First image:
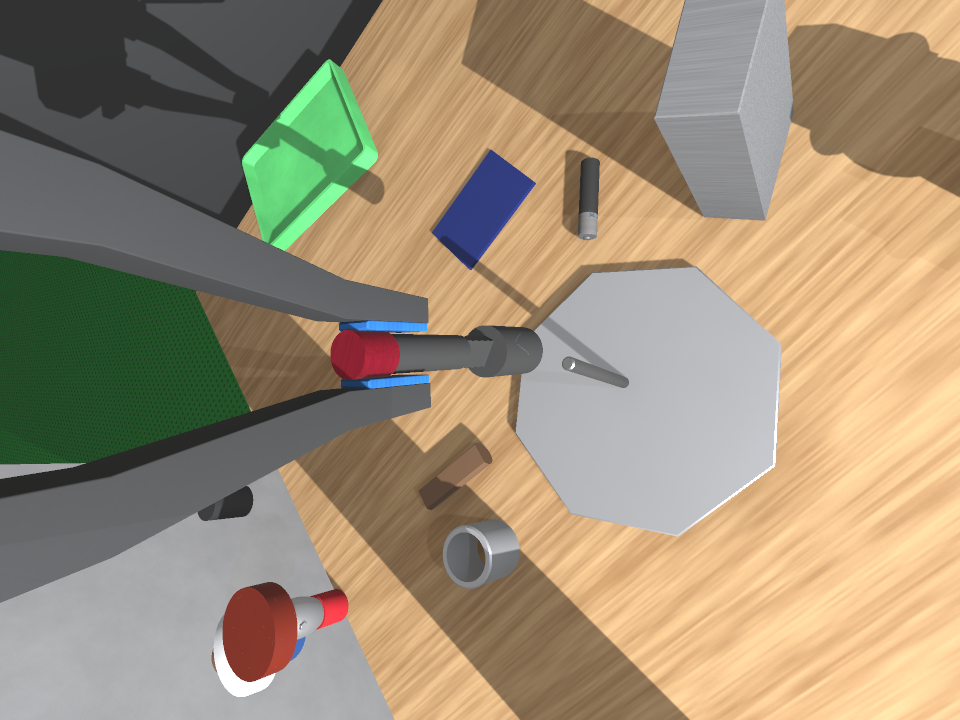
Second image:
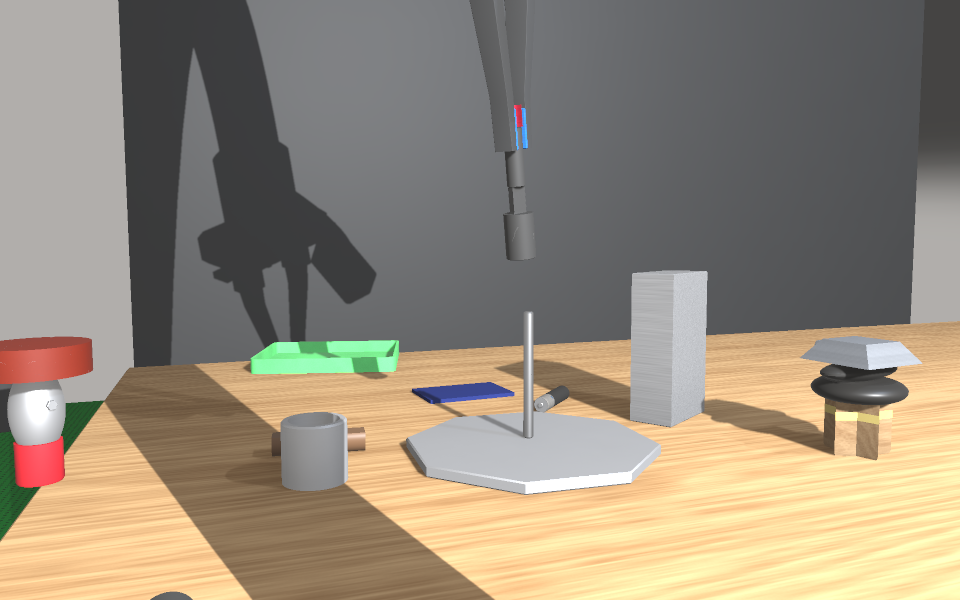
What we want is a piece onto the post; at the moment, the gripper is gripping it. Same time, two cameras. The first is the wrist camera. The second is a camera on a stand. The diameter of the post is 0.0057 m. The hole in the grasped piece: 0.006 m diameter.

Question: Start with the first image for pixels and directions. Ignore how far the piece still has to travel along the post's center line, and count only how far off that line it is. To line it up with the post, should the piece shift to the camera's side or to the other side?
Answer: the camera's side

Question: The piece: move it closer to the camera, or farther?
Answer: Closer

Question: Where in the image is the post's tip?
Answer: (567, 363)

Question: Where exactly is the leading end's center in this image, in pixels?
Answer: (522, 350)

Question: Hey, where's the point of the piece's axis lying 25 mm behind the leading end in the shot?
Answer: (483, 351)

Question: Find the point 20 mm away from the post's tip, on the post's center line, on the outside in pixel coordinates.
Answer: (545, 355)

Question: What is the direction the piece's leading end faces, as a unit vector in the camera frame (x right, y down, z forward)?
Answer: [0.54, -0.03, 0.84]

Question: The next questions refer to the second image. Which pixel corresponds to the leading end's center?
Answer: (521, 257)

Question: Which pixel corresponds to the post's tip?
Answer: (528, 311)

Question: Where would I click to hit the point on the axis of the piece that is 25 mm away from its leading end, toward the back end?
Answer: (518, 212)

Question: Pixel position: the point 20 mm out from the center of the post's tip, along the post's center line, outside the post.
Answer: (528, 274)

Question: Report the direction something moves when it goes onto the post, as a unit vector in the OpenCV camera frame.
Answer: [0.00, 1.00, 0.08]

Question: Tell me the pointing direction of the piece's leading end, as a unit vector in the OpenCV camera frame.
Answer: [0.08, 0.97, 0.23]

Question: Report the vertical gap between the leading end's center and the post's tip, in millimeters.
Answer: 29

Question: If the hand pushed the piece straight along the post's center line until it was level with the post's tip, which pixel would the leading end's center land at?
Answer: (521, 311)

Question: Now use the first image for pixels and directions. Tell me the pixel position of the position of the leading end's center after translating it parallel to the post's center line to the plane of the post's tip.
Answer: (557, 362)

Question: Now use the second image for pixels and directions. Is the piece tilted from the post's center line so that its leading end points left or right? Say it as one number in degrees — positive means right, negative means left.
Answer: 4

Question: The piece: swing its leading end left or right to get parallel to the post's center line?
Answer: Left
